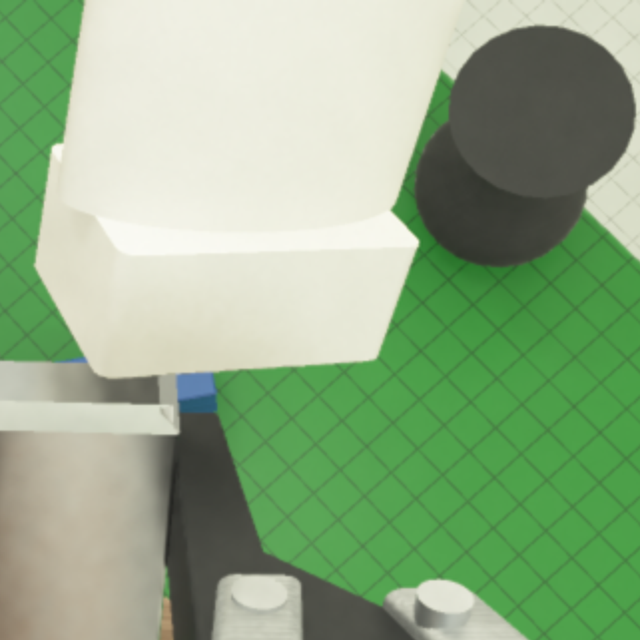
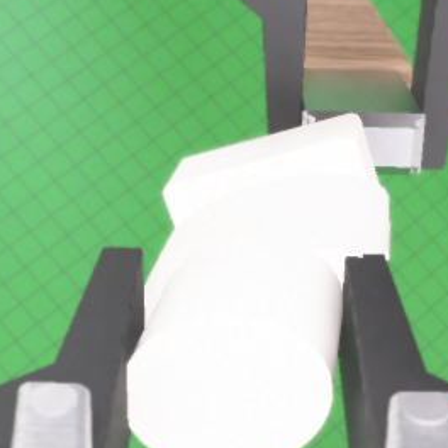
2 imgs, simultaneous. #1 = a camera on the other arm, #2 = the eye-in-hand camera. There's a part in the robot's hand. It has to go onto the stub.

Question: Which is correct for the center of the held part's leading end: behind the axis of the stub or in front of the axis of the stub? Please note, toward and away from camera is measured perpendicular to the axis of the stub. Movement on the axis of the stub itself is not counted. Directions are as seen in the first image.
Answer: behind
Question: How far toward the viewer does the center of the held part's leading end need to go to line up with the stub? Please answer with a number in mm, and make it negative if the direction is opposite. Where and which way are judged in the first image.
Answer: +8.2
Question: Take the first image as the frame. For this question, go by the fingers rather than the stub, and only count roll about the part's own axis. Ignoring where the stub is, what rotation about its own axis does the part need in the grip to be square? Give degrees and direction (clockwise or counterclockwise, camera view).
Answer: 19° clockwise
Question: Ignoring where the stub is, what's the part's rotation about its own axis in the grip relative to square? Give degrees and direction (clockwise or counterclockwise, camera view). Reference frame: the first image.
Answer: 19° counterclockwise
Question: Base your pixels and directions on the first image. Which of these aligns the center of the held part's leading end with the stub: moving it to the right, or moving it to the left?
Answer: left
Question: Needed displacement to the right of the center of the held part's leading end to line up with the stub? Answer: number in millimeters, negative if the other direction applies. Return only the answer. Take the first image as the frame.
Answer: -12.0
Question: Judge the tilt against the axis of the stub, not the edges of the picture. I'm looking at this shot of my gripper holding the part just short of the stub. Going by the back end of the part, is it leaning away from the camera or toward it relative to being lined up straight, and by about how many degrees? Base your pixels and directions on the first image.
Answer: Away from the camera, 3°
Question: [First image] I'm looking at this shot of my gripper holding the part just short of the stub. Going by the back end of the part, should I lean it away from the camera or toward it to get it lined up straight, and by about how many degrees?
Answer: Toward the camera, 3°
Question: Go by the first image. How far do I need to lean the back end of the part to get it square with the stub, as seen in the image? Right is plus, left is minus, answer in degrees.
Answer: -7°
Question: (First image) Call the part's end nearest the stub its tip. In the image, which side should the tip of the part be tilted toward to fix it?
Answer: Right
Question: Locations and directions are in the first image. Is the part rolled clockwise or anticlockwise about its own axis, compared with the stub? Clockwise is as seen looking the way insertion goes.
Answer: anticlockwise
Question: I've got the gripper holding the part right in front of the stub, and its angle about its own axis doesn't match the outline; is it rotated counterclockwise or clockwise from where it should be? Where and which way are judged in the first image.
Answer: It's rotated 19° counterclockwise from where it should be.
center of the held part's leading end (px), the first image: [204, 311]
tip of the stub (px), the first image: [77, 382]
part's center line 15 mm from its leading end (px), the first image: [238, 174]
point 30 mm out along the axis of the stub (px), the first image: [84, 88]
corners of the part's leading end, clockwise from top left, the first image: [30, 262], [291, 254], [382, 361], [97, 381]
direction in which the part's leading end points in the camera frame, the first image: [-0.16, 0.75, 0.64]
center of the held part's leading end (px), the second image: [285, 195]
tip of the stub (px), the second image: [363, 146]
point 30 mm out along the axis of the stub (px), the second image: [383, 206]
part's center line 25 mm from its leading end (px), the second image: [266, 256]
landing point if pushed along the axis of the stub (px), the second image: [284, 188]
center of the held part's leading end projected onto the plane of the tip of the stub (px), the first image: [200, 341]
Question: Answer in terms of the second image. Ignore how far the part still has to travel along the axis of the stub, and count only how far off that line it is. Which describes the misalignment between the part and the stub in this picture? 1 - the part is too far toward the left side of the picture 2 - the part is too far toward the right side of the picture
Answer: 1
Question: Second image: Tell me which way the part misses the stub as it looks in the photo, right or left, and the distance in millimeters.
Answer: Left, 13.9 millimeters
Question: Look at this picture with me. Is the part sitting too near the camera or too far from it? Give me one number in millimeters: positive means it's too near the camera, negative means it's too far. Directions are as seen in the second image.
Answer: -4.2 mm
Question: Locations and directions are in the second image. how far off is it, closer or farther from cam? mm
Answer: farther, 4.2 mm
